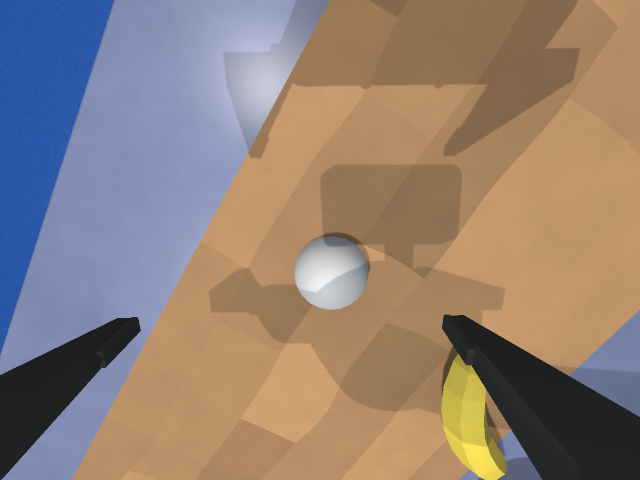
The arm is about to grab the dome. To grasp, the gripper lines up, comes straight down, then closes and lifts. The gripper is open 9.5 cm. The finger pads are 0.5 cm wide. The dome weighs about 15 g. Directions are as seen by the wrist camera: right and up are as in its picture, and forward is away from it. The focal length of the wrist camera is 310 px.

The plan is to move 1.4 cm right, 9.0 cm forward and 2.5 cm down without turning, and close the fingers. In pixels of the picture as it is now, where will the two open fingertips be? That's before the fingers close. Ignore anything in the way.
(249, 324) and (406, 323)

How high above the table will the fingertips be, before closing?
1.4 cm

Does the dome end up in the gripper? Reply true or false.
false
